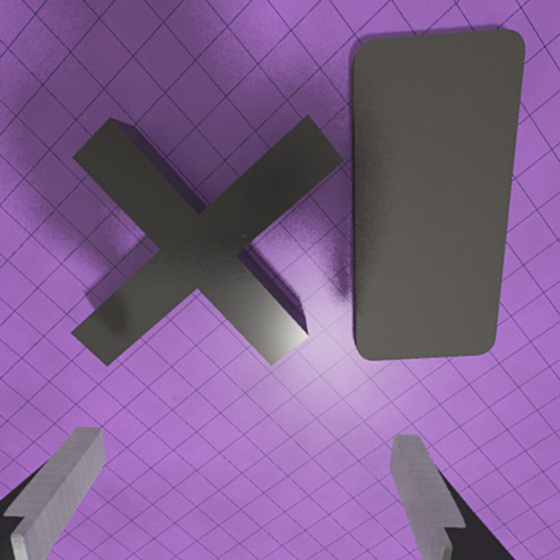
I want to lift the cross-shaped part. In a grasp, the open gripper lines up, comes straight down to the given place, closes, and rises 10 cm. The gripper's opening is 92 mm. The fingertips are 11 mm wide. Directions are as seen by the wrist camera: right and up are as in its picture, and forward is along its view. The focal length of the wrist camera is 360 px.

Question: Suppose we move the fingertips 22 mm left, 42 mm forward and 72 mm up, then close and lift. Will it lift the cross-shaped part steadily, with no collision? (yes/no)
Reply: yes
